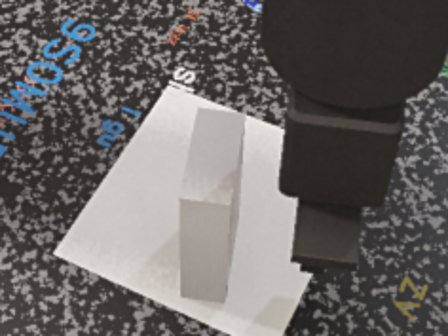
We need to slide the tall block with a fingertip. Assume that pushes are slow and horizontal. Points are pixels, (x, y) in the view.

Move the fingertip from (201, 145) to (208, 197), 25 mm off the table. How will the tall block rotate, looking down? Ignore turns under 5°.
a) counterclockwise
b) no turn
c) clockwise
b

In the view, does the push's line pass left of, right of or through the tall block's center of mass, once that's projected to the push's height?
Through it

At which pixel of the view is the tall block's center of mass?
(211, 208)

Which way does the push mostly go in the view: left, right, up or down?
down
